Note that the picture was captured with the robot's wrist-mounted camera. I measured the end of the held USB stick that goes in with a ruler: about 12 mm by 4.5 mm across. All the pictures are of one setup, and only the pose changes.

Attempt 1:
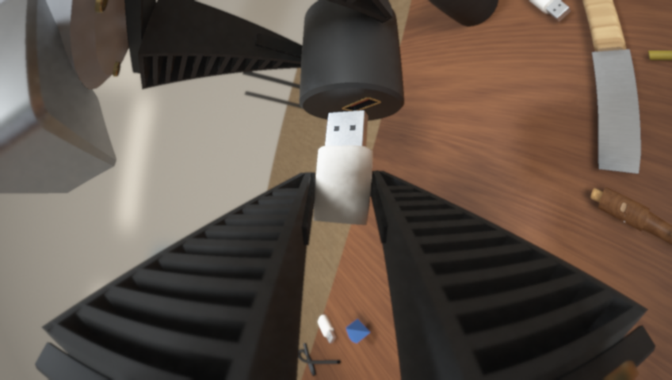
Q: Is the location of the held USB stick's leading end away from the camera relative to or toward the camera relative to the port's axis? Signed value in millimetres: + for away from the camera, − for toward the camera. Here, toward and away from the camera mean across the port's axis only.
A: -3.3

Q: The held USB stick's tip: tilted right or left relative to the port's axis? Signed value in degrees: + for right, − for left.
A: 4

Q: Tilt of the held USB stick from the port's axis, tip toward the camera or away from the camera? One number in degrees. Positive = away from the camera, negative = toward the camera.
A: 4

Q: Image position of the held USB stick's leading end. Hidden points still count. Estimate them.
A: [348, 113]

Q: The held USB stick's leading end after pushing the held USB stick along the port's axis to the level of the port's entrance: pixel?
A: [348, 101]

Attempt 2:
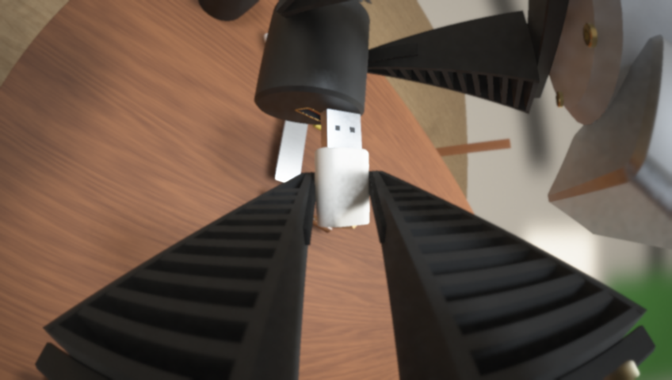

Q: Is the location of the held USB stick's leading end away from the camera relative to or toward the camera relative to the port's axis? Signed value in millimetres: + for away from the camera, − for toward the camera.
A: -7.3

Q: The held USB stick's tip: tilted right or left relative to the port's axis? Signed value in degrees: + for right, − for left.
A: -7

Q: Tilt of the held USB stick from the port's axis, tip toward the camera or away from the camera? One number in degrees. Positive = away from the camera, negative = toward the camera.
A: 0

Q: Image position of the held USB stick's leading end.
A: [340, 113]

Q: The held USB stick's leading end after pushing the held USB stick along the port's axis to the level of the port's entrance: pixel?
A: [340, 110]

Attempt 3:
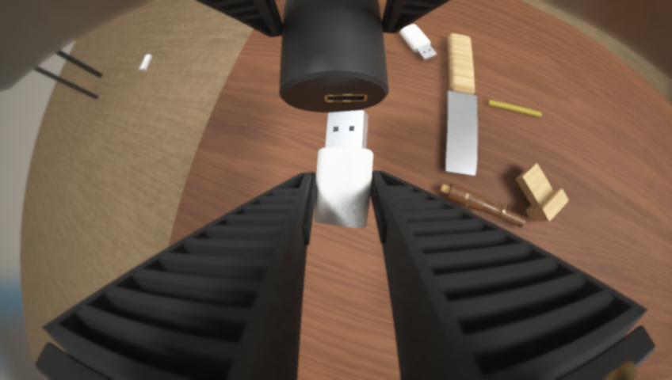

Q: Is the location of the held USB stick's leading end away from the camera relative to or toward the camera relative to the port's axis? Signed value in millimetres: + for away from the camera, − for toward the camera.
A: -4.1

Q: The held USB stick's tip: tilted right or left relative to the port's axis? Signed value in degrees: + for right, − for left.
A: 6

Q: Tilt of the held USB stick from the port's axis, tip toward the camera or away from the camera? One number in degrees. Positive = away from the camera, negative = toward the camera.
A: 0

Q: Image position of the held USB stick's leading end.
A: [347, 113]

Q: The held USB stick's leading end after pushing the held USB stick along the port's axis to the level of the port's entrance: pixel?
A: [347, 93]

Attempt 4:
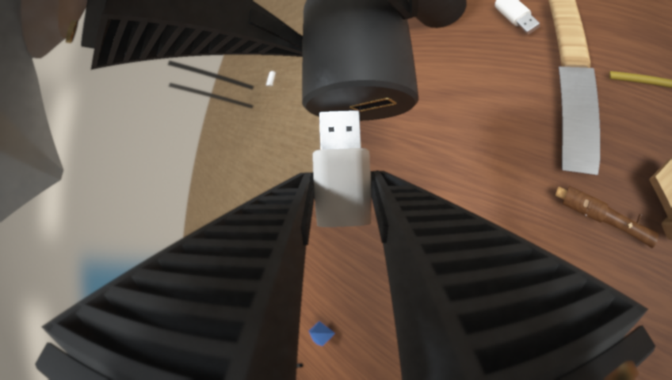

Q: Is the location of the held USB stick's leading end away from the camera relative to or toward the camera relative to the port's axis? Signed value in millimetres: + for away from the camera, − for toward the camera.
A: 1.7

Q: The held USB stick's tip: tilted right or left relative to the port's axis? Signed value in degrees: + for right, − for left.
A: -1

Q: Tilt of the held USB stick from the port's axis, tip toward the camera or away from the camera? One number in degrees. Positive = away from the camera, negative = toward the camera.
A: -1

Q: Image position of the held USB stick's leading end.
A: [339, 113]

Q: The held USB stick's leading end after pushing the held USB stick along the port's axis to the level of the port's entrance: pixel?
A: [339, 108]

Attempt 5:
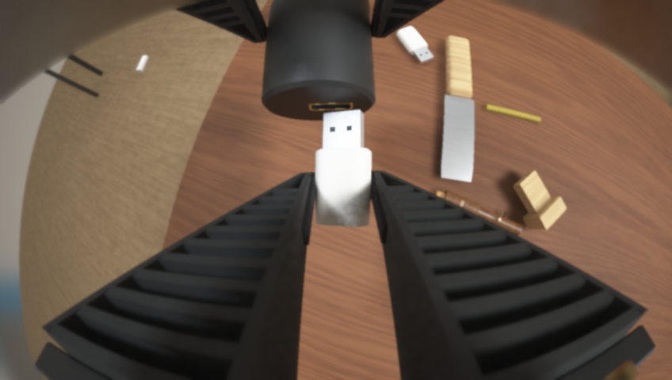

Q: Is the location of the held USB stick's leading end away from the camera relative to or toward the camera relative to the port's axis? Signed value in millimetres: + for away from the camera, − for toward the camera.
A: -1.5

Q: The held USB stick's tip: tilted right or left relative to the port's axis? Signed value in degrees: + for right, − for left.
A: 2

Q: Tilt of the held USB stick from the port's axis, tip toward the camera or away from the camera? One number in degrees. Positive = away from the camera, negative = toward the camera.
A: 0

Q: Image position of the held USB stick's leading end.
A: [343, 113]

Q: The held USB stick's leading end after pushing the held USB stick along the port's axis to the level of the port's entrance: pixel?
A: [343, 105]

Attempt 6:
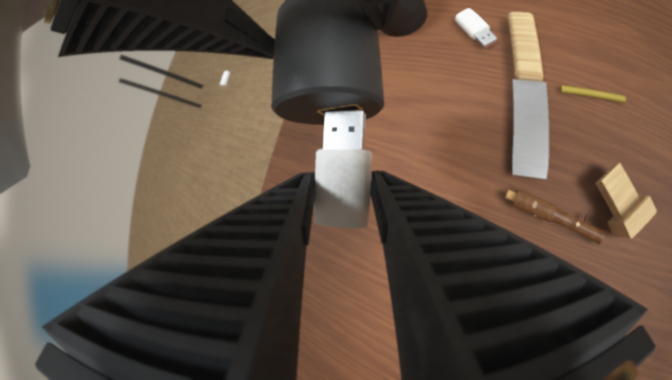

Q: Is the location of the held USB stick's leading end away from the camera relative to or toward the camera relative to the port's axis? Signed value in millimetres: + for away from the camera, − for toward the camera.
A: -2.0

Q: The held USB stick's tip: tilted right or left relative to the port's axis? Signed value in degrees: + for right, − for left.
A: 4

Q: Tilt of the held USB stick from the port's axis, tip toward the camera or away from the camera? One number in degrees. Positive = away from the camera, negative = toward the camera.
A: -3

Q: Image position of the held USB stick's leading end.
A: [345, 112]

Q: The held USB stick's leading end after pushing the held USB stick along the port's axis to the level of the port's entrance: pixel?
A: [345, 108]

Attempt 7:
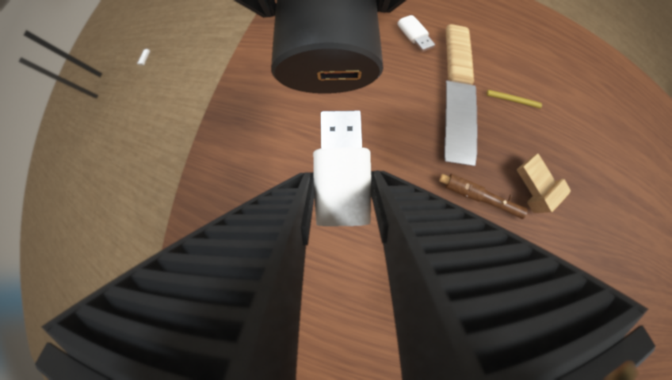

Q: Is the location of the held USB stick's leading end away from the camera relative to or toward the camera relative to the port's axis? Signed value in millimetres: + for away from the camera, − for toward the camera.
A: 0.0

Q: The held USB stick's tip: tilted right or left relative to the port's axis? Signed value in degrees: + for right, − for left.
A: 0

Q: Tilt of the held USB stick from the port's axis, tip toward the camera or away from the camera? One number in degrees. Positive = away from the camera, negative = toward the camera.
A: 0

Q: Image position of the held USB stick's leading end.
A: [340, 113]

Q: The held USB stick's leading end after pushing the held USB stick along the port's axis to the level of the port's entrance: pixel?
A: [339, 75]
